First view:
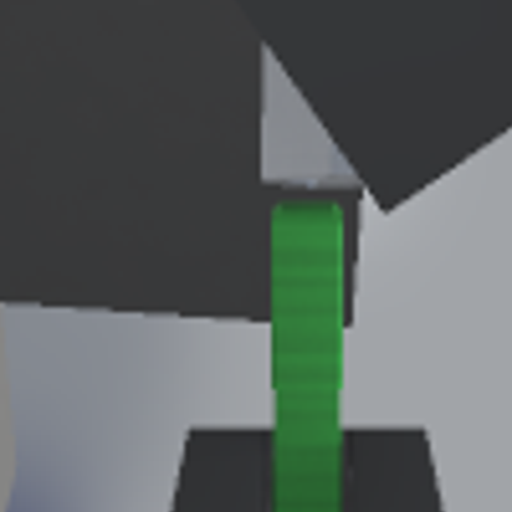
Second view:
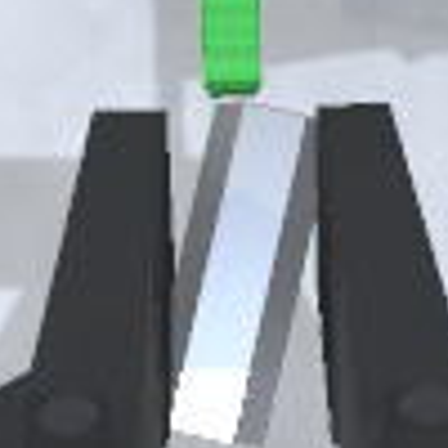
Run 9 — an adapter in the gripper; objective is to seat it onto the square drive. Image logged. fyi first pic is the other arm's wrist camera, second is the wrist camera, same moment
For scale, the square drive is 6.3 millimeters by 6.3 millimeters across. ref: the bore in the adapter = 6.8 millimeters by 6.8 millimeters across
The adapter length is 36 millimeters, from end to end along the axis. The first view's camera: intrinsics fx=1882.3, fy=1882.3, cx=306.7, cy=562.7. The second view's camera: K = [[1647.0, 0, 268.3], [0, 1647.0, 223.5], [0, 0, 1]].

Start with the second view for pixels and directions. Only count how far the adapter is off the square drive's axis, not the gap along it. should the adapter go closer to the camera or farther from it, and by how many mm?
farther from the camera, 1.9 mm

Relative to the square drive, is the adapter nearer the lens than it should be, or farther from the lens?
Nearer

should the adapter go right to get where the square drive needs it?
no

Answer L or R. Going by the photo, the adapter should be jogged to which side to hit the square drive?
L

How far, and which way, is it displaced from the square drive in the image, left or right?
4.7 mm right

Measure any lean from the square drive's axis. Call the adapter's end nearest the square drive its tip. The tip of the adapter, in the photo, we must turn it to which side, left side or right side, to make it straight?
left

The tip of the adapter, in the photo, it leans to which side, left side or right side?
right

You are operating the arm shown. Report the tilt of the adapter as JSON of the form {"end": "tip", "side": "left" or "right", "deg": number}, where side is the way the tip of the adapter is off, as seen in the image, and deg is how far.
{"end": "tip", "side": "right", "deg": 14.3}
